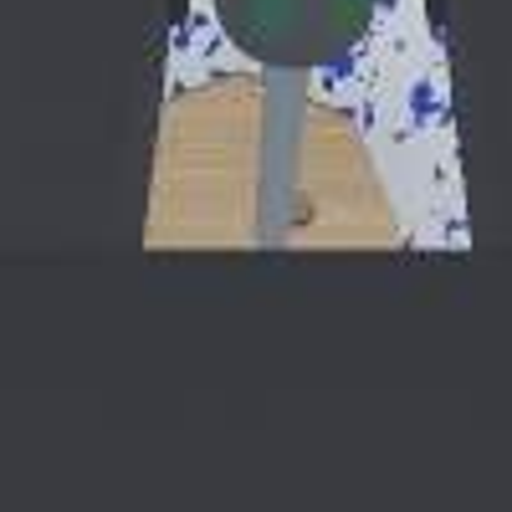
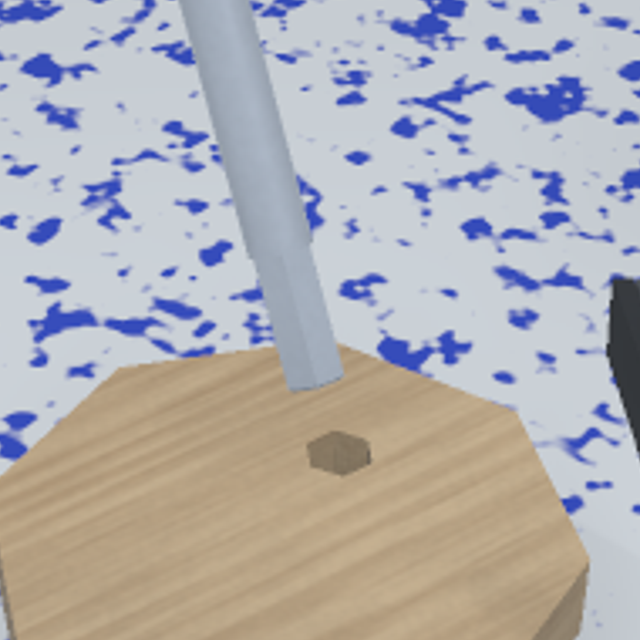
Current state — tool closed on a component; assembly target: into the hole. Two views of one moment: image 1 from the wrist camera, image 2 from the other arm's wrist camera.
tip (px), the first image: [271, 235]
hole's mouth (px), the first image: [298, 210]
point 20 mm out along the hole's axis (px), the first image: [299, 242]
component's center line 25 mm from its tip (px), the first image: [278, 164]
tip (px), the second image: [316, 383]
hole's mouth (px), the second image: [339, 453]
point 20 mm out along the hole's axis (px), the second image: [347, 237]
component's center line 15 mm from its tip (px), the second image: [262, 182]
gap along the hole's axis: 9 mm
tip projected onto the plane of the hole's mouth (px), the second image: [313, 480]
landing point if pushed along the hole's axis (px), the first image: [272, 221]
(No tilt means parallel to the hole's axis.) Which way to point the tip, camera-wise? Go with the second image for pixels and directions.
Away from the camera.
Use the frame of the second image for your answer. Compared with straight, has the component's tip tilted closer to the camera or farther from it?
Closer to the camera.
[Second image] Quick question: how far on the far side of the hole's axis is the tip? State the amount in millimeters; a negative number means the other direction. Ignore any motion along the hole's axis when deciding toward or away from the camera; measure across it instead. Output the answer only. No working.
-3
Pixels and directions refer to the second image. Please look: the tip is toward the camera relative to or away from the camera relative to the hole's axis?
toward
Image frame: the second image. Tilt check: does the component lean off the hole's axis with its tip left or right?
right
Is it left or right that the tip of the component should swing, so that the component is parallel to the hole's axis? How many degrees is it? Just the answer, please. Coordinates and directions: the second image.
16° left
